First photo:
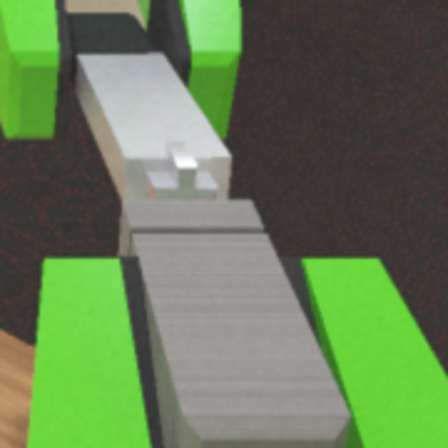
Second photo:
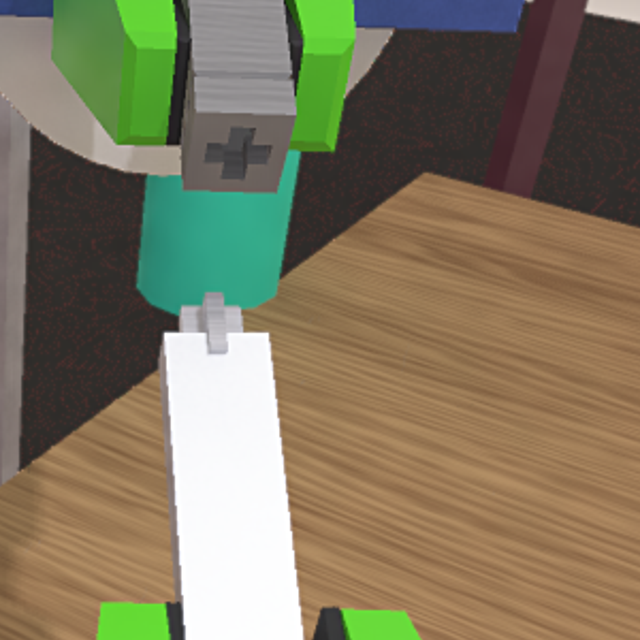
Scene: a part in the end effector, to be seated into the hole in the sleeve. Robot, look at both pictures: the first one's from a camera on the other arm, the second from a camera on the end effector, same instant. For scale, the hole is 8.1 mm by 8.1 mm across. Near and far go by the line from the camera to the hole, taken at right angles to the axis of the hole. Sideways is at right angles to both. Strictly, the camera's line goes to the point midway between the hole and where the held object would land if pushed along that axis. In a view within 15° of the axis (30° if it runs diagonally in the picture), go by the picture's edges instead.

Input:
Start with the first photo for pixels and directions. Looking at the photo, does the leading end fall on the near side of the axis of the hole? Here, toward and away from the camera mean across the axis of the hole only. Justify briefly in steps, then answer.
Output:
The first photo: leading end at (185, 196), hole at (181, 258)
The second photo: leading end at (209, 311), hole at (237, 154)
Let g be the gap along the axis, d the offset away from the first photo's camera, and s the offset to the right in the first photo
s ≈ 2.5 mm
In the first photo it looks 6.4 mm out along the axis: 0.46 g - 0.89 d + 0.02 s = 6.4
In the second photo it looks 17.1 mm out along the axis: 0.67 g + 0.61 d - 0.43 s = 17.1
Solving: g = 22.9 mm, d = 4.7 mm
Final answer: no

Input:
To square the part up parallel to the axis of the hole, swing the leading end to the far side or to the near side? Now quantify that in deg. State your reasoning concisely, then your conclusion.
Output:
Leading end at (185, 196)
50 mm back along its center line: (119, 73)
If it were straight, that would be at (132, 52)
The difference has a component of 14.2 px to the far side
At about 6.69 px/mm, that's 14.2 / 6.69 = 2.1 mm
Its tail end leans asin(2.1 / 50) = 2° that way, so its leading end points to the near side
Final answer: far side, 2 deg

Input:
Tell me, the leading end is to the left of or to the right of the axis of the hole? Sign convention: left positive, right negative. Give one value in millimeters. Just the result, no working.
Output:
-2.5

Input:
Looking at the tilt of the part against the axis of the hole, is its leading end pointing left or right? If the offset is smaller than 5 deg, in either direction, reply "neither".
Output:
neither
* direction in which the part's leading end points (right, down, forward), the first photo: [0.03, 0.44, -0.90]
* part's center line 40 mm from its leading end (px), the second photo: (236, 611)
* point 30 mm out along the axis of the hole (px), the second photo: (253, 338)
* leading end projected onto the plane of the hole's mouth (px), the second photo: (200, 175)
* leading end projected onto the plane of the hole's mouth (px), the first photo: (220, 290)

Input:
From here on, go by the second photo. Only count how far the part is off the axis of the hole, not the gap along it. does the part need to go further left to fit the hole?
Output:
no

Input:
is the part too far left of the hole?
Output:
yes
